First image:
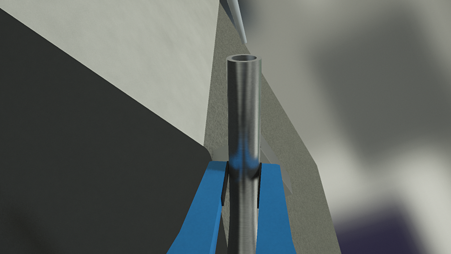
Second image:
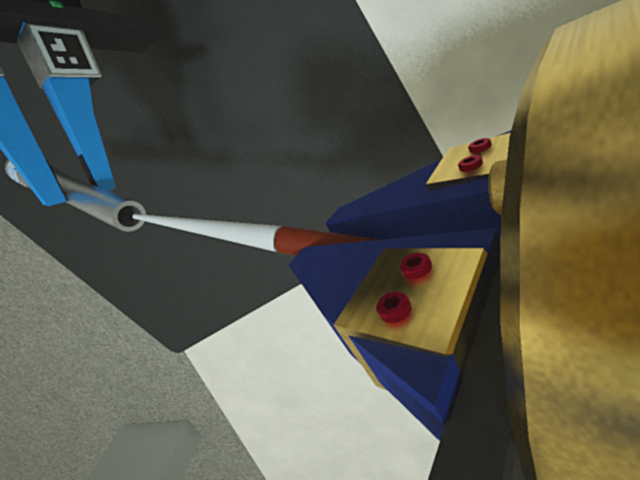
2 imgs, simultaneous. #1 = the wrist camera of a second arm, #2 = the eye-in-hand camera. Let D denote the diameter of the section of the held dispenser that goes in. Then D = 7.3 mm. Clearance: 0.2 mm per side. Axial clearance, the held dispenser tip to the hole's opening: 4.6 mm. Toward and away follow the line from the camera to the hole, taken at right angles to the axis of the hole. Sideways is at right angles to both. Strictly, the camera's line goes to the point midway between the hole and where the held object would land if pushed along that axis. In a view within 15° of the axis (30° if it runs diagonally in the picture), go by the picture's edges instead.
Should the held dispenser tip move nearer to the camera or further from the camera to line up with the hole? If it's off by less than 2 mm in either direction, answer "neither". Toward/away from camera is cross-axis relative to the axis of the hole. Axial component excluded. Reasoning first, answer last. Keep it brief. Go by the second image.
The second image: tip at [134, 216], hole at [129, 216]
The first image: tip at [244, 43], hole at [243, 57]
Let g be the gap along the axis, d the offset away from the second image's camera, and s the offset downward in the second image
s ≈ -0.7 mm
In the second image it looks 1.2 mm out along the axis: 0.48 g + 0.88 d + 0.01 s = 1.2
In the first image it looks 4.2 mm out along the axis: 0.97 g + 0.17 d + 0.14 s = 4.2
Solving: g = 4.6 mm, d = -1.2 mm
=> neither
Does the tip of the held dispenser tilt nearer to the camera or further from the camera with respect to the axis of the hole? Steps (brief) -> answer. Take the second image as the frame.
Tip at [134, 216]
50 mm back along its center line: [271, 237]
If it were straight, that would be at [239, 262]
The difference has a component of 23.7 px further from the camera
At about 2.46 px/mm, that's 23.7 / 2.46 = 9.6 mm
Its tail end leans asin(9.6 / 50) = 11° that way, so its tip points nearer to the camera
=> Nearer
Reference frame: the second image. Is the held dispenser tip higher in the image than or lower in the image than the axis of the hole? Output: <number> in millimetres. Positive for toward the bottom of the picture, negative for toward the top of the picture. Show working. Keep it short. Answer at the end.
Tip at [134, 216], hole at [129, 216]
Gap along the axis ≈ 4.6 mm
Pushed straight in, it lands at [127, 213]
Its miss has a component of 2.1 px toward the top of the picture
Scale that way ≈ 2.99 px/mm
Offset = 2.1 / 2.99 = 0.7 mm
=> -0.7
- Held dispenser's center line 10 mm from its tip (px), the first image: [234, 8]
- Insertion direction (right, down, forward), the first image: [0.03, 0.91, 0.41]
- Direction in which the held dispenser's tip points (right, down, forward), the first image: [0.30, 0.89, 0.35]
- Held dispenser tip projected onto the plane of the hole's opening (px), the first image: [244, 58]
